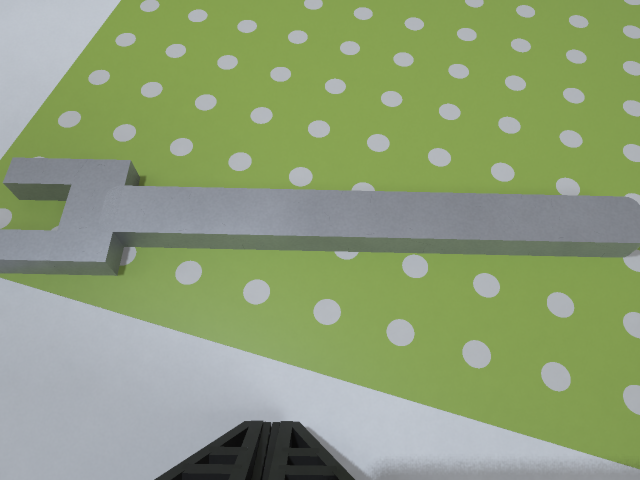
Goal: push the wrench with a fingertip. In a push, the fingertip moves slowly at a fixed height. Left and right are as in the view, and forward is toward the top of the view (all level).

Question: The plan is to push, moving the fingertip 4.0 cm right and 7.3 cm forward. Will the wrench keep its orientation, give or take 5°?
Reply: No
